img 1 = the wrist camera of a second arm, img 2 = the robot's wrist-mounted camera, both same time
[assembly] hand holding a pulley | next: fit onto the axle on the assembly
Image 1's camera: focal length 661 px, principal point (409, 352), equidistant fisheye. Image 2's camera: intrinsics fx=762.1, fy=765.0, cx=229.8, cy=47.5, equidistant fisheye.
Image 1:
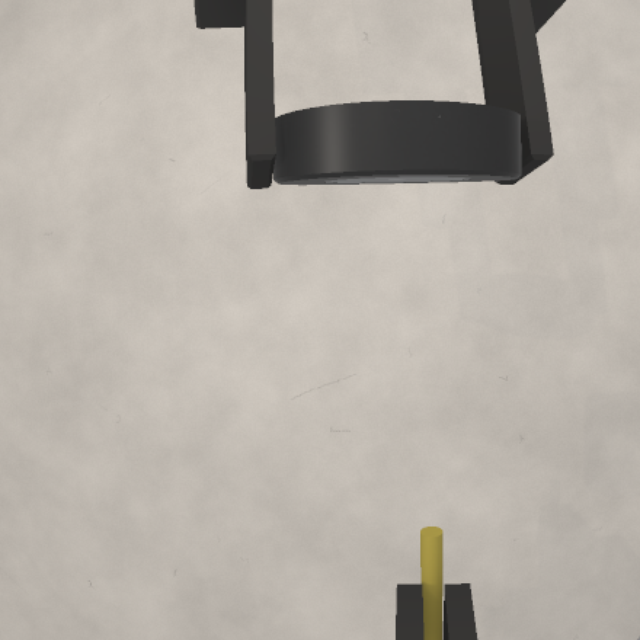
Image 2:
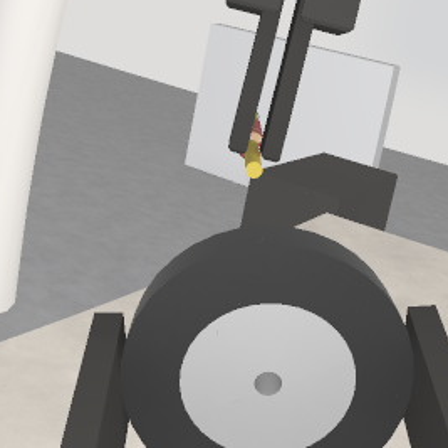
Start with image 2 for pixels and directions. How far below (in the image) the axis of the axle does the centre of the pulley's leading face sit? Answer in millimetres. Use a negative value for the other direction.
+21.2
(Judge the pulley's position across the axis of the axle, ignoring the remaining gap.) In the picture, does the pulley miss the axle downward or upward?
It misses downward in the picture.
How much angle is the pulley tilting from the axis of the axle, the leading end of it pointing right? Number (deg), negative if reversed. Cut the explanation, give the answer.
0
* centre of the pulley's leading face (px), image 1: (397, 180)
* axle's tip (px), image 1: (431, 531)
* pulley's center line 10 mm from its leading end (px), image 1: (396, 131)
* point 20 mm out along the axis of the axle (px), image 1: (431, 437)
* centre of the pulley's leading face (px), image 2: (265, 352)
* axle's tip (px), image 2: (254, 170)
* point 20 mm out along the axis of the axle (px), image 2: (256, 186)
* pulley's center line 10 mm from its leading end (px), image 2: (267, 377)
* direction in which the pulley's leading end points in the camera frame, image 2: [0.00, -0.05, 1.00]
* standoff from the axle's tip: 67.2 mm
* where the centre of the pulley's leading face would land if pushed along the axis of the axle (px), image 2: (255, 247)
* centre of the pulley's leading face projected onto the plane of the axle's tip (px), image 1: (403, 488)
